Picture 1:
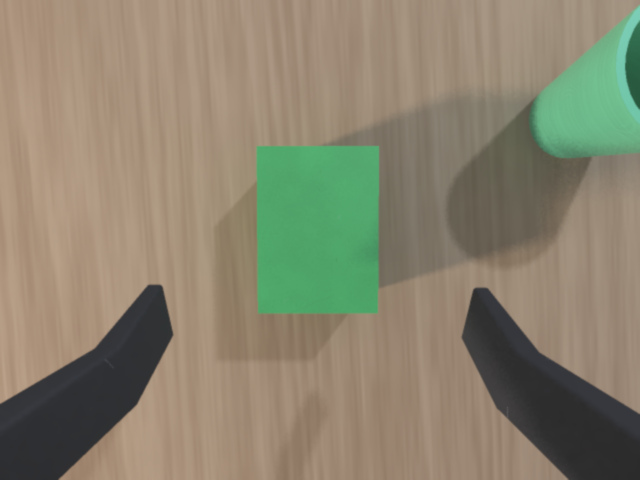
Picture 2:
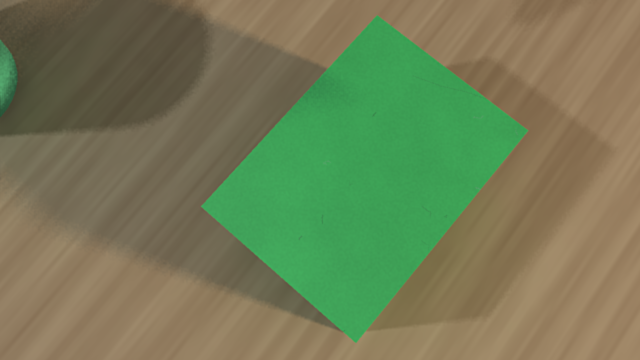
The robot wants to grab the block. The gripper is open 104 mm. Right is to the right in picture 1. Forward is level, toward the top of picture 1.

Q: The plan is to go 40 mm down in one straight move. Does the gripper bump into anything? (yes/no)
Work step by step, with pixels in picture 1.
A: Path of the gripper's tip: (317, 313) to (318, 292)
Height above the table: 92 mm to 52 mm
Nothing is in the way.
Answer: no
